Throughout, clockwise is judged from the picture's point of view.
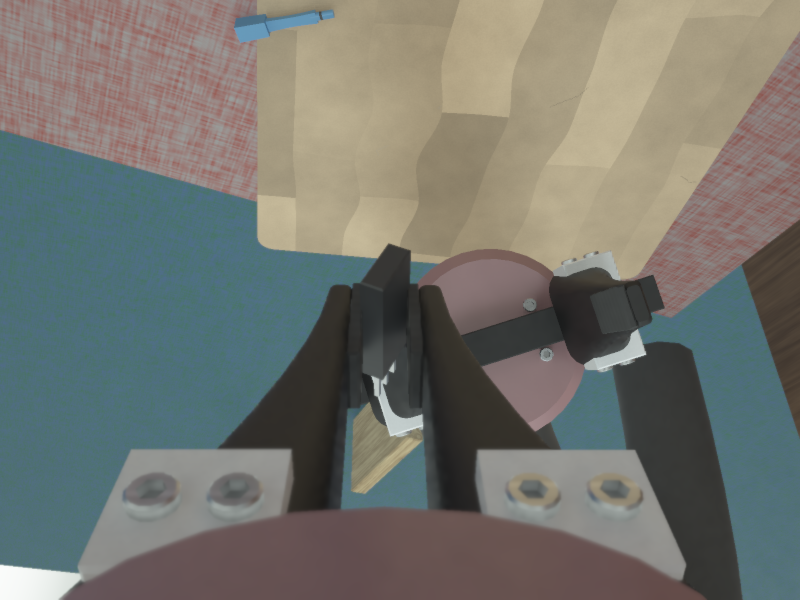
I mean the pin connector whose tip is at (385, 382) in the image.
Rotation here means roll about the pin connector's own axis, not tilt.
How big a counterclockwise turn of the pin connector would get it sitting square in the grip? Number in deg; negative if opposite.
26
